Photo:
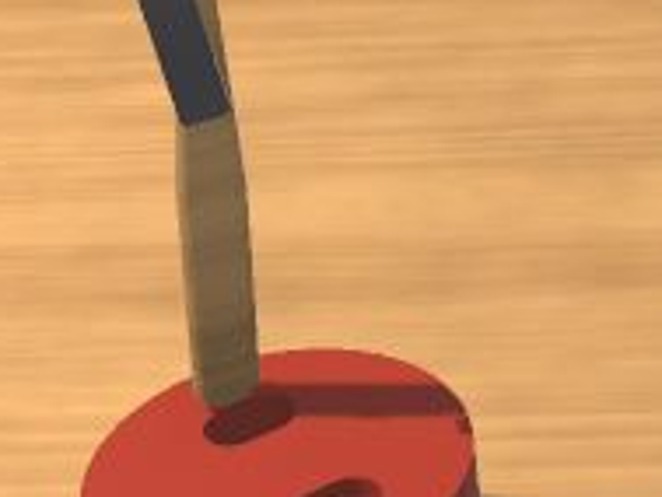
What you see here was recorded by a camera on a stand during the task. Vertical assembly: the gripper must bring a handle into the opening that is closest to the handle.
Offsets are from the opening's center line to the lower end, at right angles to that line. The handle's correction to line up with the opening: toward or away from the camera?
Toward

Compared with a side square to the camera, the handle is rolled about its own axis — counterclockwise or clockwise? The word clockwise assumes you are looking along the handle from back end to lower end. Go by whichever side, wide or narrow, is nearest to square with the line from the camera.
Counterclockwise

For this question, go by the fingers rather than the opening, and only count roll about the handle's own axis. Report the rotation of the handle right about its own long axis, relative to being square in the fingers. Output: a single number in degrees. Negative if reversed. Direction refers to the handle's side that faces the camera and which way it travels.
15

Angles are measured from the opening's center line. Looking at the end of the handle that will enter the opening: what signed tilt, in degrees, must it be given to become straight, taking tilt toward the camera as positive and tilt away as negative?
9°

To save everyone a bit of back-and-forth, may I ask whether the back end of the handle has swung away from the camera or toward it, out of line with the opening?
Toward
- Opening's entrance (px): (250,419)
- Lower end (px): (227,396)
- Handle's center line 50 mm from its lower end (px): (213,221)
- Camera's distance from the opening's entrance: 51.8 cm
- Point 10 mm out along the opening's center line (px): (244,381)
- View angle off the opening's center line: 55°

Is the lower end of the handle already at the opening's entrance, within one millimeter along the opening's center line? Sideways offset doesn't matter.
Yes
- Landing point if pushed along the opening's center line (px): (228,398)
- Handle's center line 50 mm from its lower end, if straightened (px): (196,203)
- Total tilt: 10°
